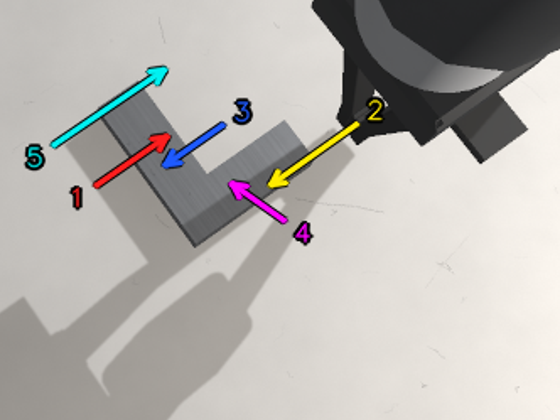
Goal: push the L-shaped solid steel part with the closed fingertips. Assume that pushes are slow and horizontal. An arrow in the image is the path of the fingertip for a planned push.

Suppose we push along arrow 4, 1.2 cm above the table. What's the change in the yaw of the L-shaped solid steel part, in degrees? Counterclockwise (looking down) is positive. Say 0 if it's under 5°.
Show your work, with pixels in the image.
The push goes from [284, 220] to [232, 184].
In the image, it goes mostly left.
The center of mass is at [199, 166].
The push's line passes through the center of mass.
Pushing left, through the center of mass, slides it with almost no turn.
Answer: 0
